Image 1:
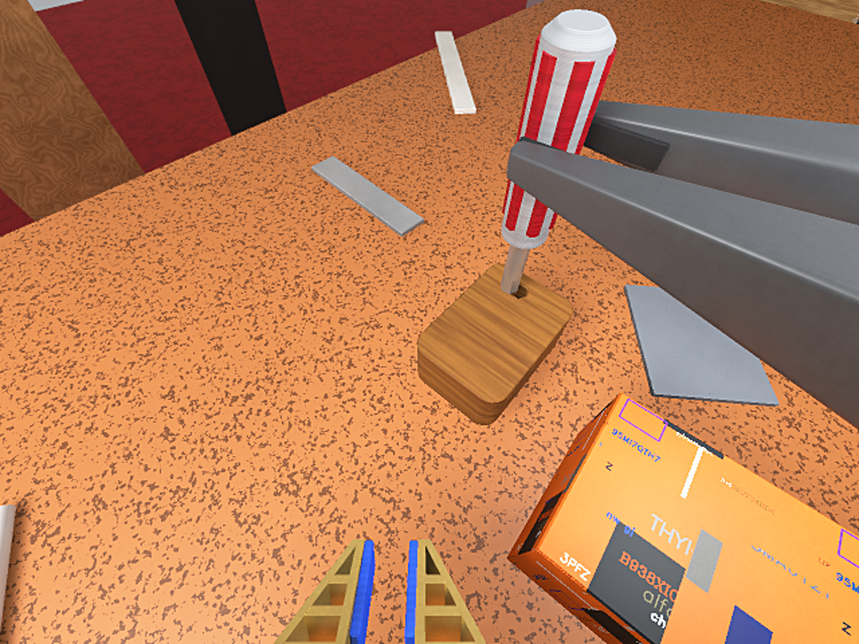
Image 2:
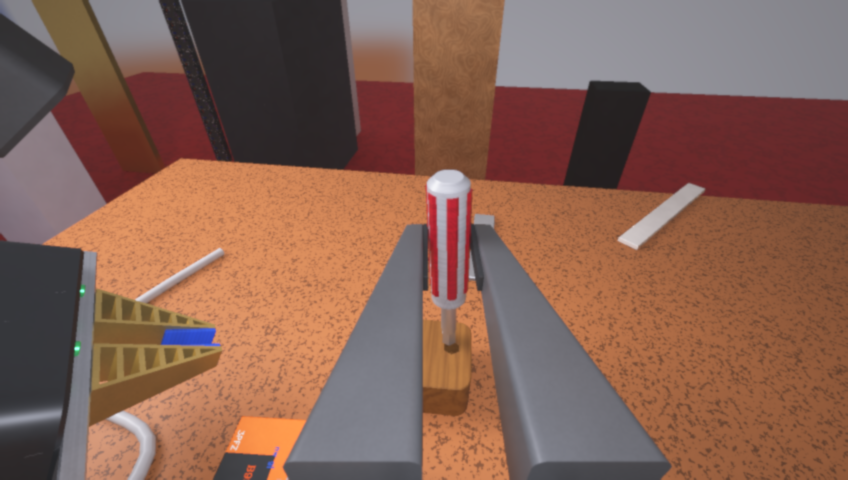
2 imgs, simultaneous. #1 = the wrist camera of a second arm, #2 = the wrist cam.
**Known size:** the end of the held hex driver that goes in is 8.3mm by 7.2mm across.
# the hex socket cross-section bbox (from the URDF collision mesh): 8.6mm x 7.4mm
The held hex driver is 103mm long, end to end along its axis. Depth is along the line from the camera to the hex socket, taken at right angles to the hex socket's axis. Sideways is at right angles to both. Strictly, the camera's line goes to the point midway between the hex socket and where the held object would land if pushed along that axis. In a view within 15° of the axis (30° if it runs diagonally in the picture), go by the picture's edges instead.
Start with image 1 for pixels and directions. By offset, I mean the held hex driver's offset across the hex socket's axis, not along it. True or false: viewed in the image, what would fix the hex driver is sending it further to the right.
True
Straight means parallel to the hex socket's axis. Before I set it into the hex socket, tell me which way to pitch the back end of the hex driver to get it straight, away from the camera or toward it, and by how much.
Away from the camera by 2.3°
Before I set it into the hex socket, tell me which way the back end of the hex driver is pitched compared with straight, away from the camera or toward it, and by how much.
Toward the camera by 2.3°
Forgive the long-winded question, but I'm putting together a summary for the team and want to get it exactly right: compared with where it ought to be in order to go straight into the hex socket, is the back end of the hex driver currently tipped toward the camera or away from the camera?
Toward
